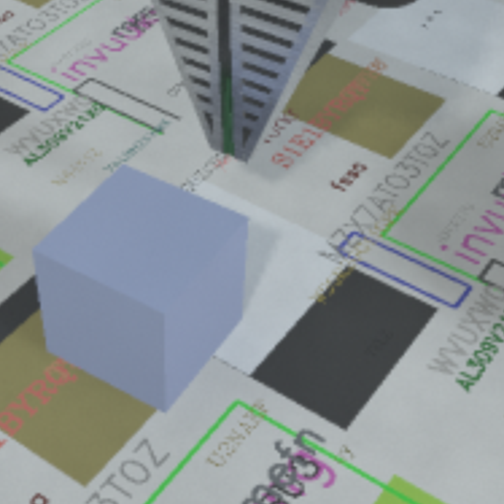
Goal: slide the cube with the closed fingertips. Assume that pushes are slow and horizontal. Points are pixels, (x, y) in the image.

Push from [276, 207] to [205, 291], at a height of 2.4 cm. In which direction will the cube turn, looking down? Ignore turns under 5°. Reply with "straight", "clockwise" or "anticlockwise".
clockwise
